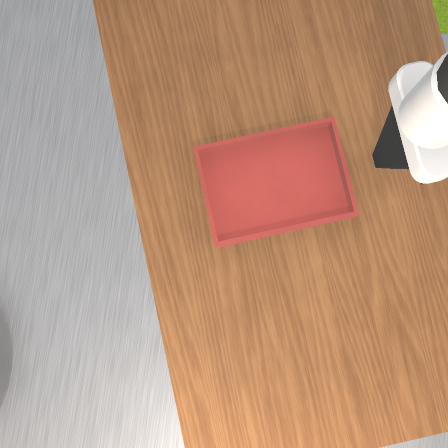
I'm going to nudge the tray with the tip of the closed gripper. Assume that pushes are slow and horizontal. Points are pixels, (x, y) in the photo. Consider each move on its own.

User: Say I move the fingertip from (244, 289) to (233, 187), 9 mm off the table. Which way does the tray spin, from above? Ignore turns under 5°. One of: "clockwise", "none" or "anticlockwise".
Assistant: clockwise

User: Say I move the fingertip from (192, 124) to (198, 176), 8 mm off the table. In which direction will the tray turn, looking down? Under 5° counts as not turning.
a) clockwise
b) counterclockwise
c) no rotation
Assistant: b

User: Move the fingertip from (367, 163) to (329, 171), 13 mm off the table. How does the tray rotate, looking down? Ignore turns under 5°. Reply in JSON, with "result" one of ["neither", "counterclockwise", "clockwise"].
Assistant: {"result": "neither"}
